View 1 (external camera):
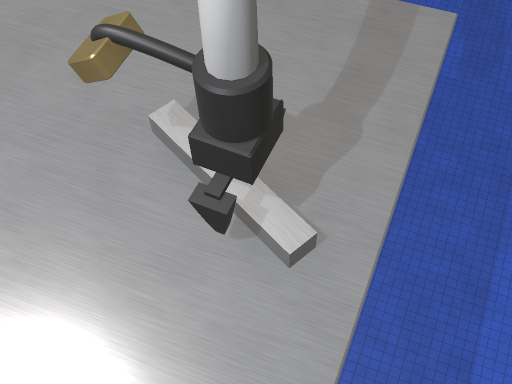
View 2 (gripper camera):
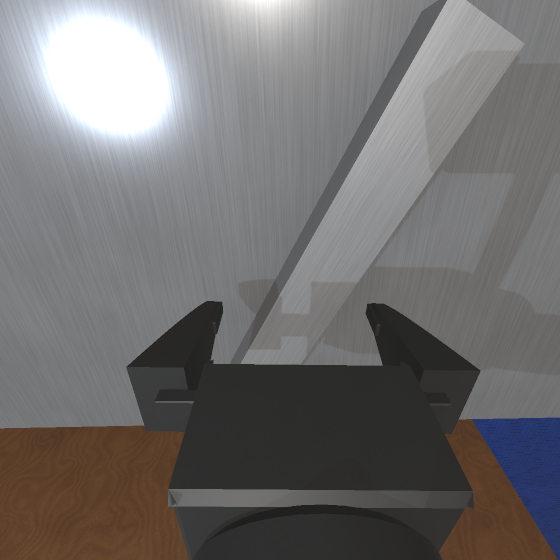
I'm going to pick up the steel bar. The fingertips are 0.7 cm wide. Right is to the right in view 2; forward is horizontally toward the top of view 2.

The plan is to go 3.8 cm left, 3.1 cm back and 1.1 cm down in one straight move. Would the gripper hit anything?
Yes.
